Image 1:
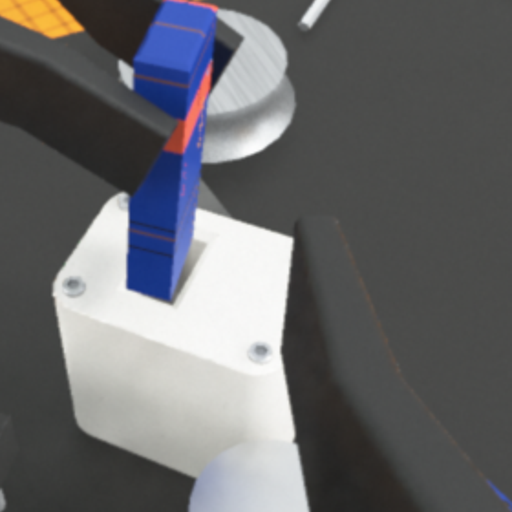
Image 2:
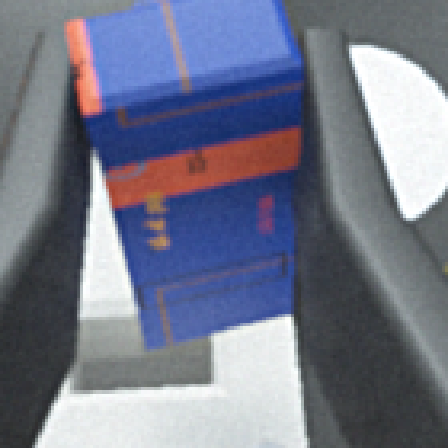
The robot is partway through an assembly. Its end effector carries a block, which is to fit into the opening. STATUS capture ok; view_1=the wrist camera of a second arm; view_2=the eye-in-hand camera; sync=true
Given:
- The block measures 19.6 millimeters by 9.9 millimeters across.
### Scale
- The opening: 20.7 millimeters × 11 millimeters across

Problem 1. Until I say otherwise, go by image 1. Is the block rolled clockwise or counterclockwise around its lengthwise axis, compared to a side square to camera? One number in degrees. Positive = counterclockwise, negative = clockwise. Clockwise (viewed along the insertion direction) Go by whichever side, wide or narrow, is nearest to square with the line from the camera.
-13
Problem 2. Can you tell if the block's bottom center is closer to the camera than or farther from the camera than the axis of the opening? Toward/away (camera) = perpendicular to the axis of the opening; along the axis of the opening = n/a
closer
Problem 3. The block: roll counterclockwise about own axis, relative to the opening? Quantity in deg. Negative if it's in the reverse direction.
9
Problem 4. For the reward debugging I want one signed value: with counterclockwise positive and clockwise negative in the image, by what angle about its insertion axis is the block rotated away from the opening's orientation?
9°
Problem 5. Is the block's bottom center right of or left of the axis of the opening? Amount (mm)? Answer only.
left, 2.1 mm
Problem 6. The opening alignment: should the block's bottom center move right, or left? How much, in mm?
right, 2.1 mm
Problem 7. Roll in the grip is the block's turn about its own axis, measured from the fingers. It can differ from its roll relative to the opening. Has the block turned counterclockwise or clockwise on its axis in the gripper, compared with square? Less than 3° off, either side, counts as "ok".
counterclockwise
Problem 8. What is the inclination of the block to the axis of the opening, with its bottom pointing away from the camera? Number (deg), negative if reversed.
-1
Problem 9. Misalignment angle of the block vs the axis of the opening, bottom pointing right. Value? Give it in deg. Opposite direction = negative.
-5
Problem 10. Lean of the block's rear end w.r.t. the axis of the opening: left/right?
right
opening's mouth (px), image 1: [169, 261]
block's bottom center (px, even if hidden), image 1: [160, 265]
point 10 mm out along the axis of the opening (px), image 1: [168, 232]
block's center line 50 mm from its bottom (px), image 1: [173, 85]
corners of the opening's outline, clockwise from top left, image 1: [166, 223], [208, 237], [172, 300], [128, 285]
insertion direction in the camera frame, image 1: [0.06, 0.67, 0.74]
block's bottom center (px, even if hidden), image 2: [211, 300]
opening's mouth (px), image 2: [140, 347]
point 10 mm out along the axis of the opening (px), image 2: [138, 326]
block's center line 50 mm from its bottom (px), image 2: [189, 111]
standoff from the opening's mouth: 10.8 mm
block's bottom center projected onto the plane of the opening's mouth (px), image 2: [210, 324]
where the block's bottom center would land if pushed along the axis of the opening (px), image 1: [161, 295]
